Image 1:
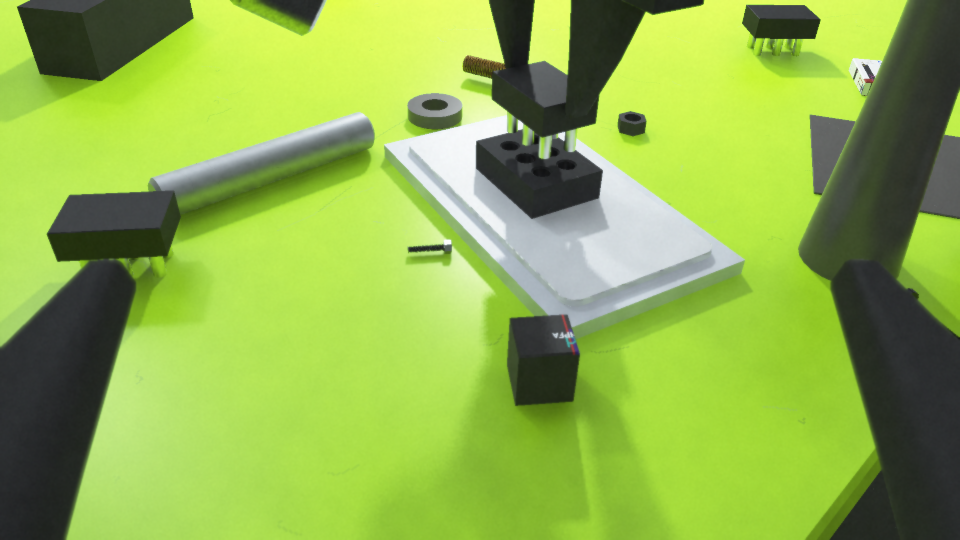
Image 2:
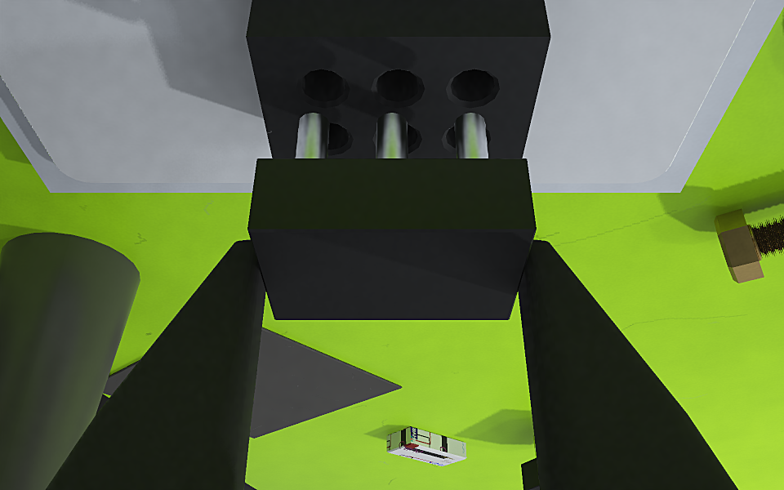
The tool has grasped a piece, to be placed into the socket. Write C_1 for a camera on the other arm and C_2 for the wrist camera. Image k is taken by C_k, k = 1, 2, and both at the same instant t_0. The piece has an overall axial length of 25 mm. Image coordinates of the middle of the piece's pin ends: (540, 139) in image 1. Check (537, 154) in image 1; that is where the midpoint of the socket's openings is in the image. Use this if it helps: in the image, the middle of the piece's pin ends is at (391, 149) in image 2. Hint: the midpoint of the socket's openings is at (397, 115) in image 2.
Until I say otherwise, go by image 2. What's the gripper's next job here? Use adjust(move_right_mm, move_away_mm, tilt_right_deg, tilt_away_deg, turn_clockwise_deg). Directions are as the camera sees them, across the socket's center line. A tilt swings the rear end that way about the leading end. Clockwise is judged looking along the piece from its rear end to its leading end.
adjust(1.0, 0.1, 0, 0, 0)
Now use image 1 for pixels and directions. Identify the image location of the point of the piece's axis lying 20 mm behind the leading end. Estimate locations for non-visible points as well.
(543, 93)
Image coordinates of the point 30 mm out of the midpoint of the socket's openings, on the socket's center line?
(543, 86)
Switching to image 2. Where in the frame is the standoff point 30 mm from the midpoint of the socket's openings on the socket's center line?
(398, 268)
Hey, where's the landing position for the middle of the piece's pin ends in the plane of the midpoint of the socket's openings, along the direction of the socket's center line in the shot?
(392, 115)
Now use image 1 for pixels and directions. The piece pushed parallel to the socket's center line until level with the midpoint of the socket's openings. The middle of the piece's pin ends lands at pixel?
(538, 156)
